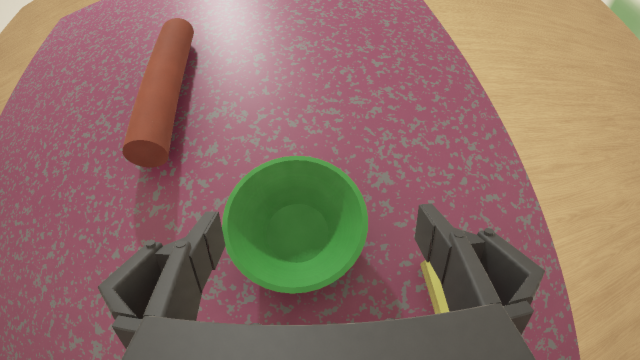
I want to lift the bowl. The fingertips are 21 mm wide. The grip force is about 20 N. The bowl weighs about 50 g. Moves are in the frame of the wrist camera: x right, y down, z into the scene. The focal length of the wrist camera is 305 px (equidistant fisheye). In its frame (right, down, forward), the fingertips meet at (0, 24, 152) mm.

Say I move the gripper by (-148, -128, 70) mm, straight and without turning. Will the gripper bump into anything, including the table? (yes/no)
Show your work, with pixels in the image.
Path of the gripper's tip: (319, 227) to (148, 60)
Height above the table: 61 mm to 61 mm
Nothing is in the way.
Answer: no

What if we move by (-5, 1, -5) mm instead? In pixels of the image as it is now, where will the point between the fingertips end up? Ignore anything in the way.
(309, 229)

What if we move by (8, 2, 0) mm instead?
(336, 230)
